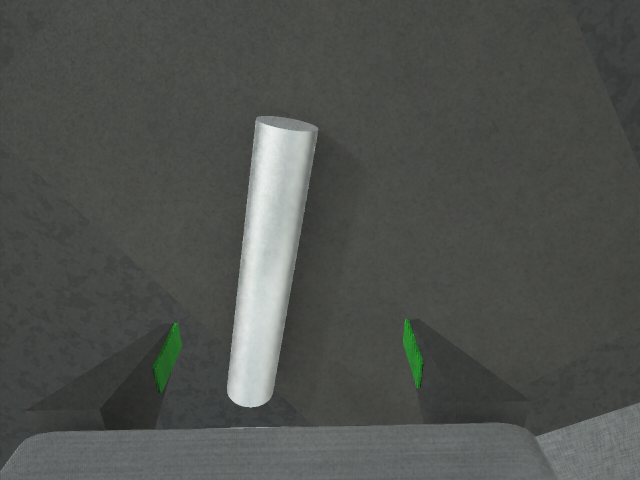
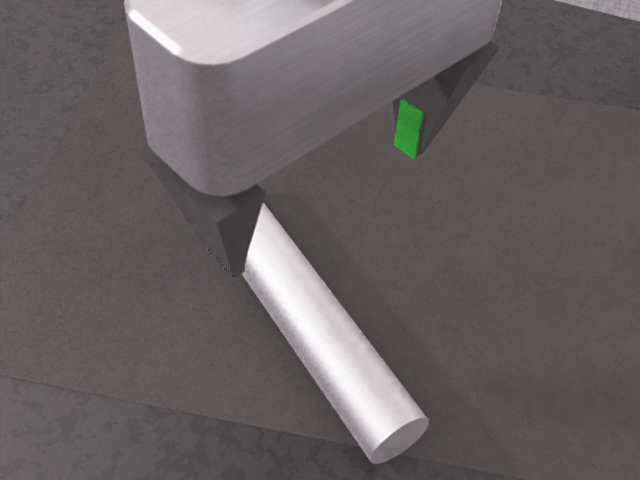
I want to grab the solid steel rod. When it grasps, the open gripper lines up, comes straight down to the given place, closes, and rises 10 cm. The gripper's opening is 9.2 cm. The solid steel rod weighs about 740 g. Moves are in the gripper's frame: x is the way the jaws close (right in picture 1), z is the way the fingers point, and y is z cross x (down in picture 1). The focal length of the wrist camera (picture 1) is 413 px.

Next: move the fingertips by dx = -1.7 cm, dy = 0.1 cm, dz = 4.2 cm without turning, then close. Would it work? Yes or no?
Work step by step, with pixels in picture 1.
Open fingertips: (171, 284) and (354, 281)
Their height above the table: 2.1 cm
Way in: clear.
The fingers overlap it by 0.7 cm from their tips.
They meet a corner or a slope.
That's too steep for friction to hold.
Answer: No

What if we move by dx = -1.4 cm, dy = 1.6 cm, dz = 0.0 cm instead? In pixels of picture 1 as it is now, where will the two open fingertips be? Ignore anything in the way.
(153, 364) and (368, 361)

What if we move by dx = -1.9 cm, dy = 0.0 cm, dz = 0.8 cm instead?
(141, 323) and (356, 319)

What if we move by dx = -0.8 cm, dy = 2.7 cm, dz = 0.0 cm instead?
(170, 384) and (379, 380)

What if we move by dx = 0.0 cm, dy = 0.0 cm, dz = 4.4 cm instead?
(205, 279) and (386, 276)
